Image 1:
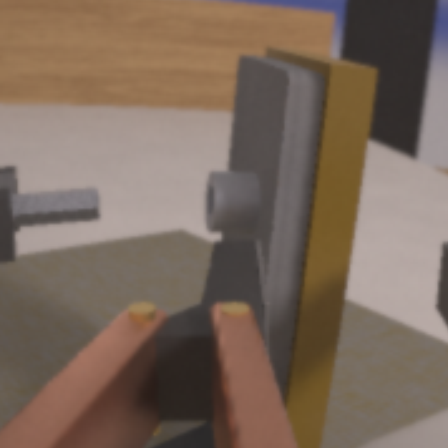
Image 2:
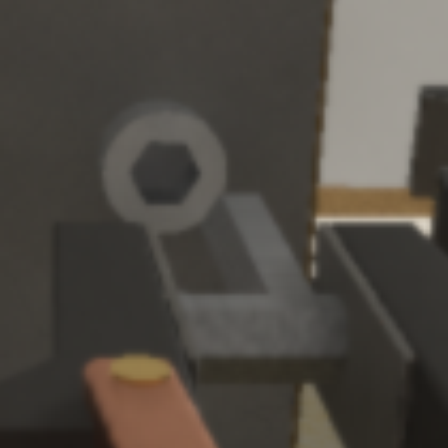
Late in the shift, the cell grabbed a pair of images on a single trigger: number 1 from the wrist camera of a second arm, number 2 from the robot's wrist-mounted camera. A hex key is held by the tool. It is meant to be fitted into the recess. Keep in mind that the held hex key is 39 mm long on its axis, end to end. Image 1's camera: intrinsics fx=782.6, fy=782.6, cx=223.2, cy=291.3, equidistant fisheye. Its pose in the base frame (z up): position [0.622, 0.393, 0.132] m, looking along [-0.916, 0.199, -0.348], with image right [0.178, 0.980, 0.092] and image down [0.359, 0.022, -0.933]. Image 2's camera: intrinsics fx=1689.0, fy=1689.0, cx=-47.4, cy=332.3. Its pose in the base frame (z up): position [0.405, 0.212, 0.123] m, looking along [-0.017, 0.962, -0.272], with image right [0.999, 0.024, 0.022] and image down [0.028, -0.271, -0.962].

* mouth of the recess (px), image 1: (210, 201)
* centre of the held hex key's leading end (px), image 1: (98, 203)
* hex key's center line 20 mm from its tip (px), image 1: (18, 210)
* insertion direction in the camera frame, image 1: [0.98, 0.02, 0.20]
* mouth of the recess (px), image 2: (165, 173)
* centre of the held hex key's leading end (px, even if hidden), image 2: (236, 223)
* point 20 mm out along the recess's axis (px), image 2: (182, 203)
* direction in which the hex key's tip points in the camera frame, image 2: [0.00, -0.38, 0.93]
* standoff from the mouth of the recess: 29.0 mm
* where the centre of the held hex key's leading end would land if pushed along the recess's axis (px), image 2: (204, 176)
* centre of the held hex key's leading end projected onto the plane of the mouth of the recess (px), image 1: (213, 207)
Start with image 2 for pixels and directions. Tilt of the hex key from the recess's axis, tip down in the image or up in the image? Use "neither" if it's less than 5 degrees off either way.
up
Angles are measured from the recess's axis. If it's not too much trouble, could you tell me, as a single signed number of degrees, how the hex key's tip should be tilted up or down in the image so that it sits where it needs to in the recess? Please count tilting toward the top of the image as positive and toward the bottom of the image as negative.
-6°
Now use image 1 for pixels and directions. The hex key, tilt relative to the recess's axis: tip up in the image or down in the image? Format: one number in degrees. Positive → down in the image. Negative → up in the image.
-6
